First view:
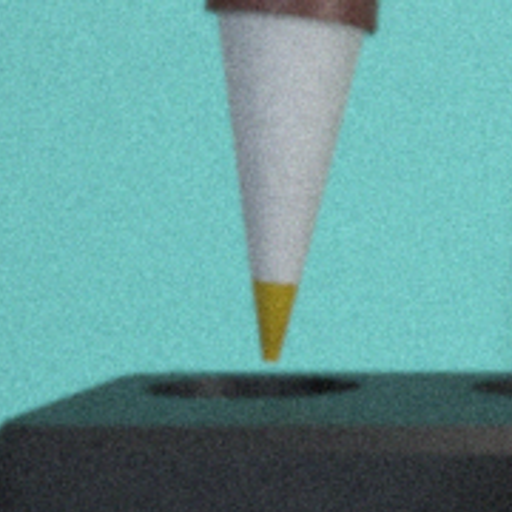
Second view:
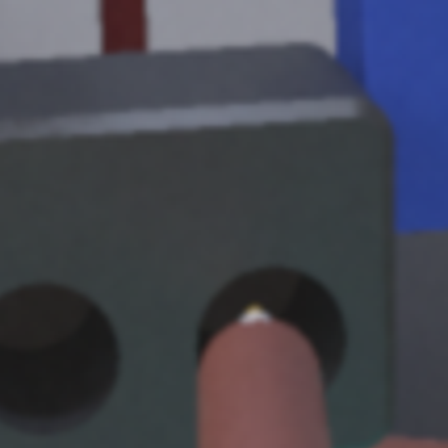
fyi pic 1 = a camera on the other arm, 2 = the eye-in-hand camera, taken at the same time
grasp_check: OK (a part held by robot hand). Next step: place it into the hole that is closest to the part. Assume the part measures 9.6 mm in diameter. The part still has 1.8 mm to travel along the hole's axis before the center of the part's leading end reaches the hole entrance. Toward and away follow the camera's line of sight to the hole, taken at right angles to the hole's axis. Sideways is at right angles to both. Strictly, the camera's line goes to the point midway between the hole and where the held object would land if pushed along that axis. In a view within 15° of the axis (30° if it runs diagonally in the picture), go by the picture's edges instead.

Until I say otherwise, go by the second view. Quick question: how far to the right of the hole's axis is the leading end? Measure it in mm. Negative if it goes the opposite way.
-0.2
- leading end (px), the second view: (254, 313)
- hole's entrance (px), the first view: (253, 386)
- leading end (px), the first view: (270, 361)
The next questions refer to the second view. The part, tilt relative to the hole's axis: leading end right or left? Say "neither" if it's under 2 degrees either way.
right
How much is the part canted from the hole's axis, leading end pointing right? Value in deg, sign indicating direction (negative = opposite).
6
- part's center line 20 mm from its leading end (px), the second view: (259, 383)
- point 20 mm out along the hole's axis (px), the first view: (234, 37)
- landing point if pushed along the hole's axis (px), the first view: (271, 392)
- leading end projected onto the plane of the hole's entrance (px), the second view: (251, 308)
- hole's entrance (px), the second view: (271, 343)
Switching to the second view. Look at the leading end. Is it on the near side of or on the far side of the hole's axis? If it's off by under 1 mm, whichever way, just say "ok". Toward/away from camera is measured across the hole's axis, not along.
near side
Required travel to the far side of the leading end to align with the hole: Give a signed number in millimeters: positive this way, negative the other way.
3.6
